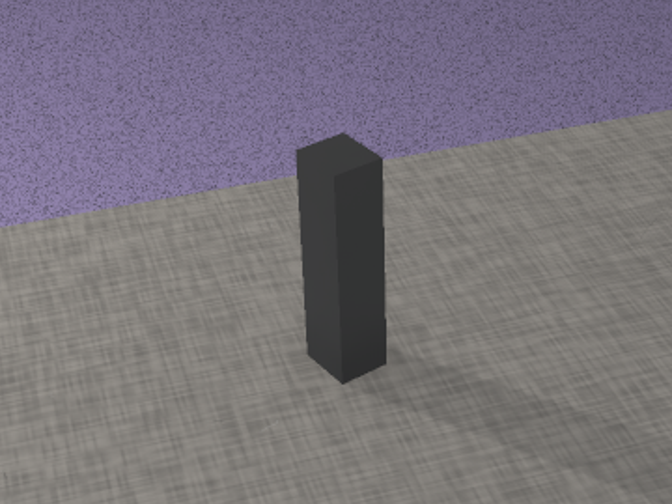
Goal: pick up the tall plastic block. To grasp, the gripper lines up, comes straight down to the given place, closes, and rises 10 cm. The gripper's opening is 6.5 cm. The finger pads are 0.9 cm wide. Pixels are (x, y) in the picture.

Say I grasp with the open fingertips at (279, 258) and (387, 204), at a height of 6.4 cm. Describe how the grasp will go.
It's held firmly, and lifts cleanly.
